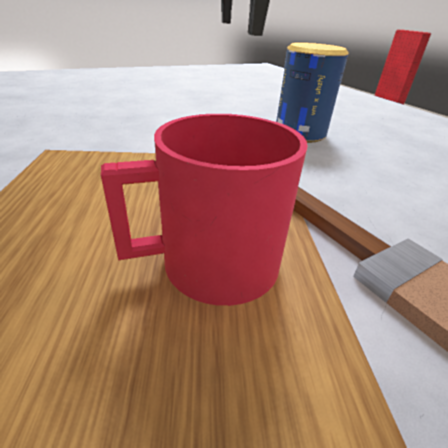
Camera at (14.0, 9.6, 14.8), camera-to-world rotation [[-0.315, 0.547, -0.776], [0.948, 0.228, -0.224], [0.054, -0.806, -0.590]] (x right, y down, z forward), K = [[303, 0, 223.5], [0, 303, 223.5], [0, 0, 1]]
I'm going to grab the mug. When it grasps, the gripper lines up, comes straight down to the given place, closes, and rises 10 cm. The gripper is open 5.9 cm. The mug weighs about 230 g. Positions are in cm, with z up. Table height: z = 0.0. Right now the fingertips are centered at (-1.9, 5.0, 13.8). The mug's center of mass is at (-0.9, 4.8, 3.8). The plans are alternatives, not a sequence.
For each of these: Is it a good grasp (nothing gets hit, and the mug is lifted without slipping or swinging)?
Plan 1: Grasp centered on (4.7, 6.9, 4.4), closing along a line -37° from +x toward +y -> No
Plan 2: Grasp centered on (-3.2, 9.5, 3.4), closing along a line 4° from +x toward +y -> No
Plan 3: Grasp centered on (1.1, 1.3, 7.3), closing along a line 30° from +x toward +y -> Yes
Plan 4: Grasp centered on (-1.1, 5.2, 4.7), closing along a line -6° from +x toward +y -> No
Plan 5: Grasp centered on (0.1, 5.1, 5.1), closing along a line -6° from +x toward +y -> Yes
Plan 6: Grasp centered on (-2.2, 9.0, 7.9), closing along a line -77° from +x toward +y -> Yes
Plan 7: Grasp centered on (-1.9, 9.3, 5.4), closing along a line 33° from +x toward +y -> No
